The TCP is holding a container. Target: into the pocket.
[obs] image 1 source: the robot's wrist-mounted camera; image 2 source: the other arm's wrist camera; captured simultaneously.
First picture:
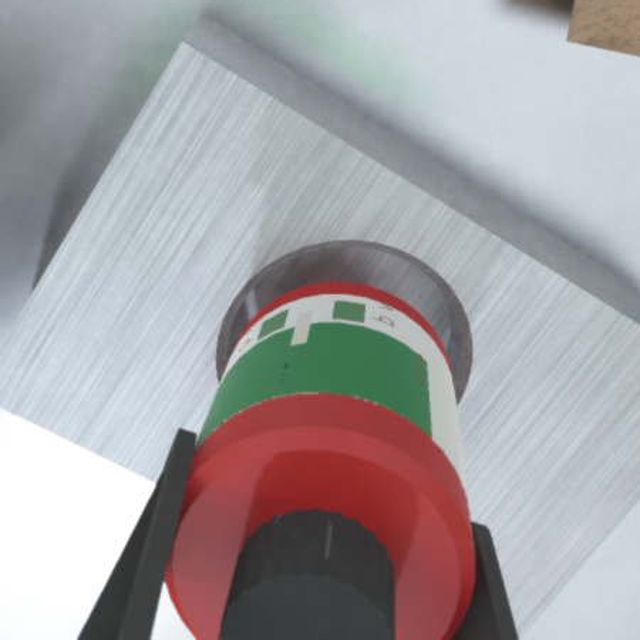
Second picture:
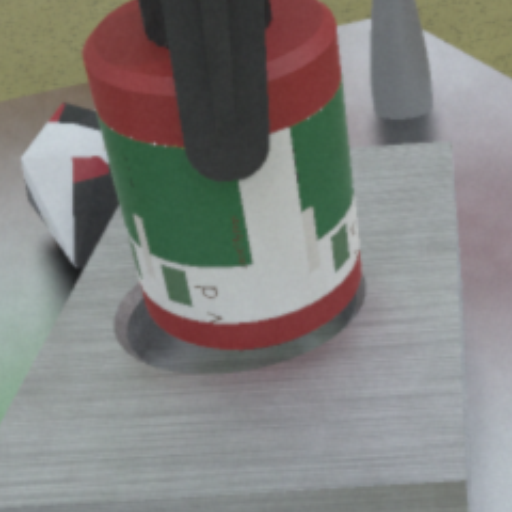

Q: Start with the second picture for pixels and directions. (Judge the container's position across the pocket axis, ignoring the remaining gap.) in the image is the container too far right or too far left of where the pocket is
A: too far right

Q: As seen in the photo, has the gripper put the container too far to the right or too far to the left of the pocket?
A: It has put it too far to the right.

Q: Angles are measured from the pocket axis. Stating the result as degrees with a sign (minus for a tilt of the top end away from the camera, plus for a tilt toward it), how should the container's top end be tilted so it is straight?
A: -7°

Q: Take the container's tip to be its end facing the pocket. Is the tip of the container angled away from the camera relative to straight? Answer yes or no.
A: yes
